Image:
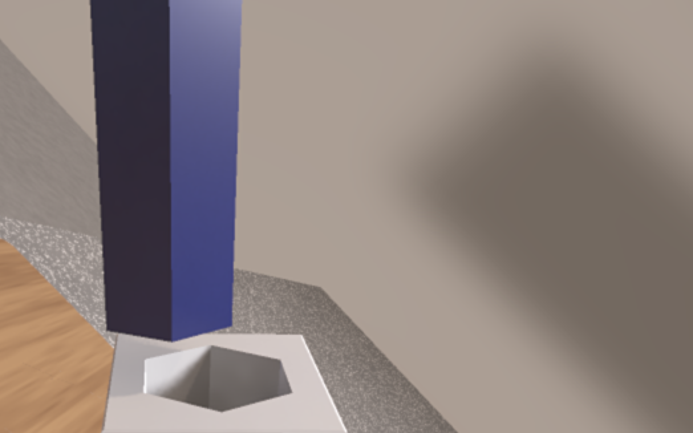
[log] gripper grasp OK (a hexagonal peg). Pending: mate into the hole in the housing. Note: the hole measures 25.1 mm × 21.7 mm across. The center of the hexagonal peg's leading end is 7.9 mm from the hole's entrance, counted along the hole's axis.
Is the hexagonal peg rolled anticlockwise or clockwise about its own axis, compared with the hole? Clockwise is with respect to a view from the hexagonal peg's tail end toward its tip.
anticlockwise
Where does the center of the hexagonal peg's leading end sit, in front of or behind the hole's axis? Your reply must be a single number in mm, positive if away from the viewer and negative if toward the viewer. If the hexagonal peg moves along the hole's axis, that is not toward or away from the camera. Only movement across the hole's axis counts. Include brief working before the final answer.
Tip at (166, 316), hole at (215, 375)
Gap along the axis ≈ 7.9 mm
Pushed straight in, it lands at (166, 362)
Its miss has a component of 11.5 px away from the viewer
Scale that way ≈ 2.56 px/mm
Offset = 11.5 / 2.56 = 4.5 mm
So: +4.5
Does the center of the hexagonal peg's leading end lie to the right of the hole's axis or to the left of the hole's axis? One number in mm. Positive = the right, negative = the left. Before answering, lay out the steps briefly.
Tip at (166, 316), hole at (215, 375)
Gap along the axis ≈ 7.9 mm
Pushed straight in, it lands at (166, 362)
Its miss has a component of 49.4 px to the left
Scale that way ≈ 6.39 px/mm
Offset = 49.4 / 6.39 = 7.7 mm
So: -7.7
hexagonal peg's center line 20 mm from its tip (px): (165, 183)
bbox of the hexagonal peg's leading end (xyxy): [106, 294, 230, 341]
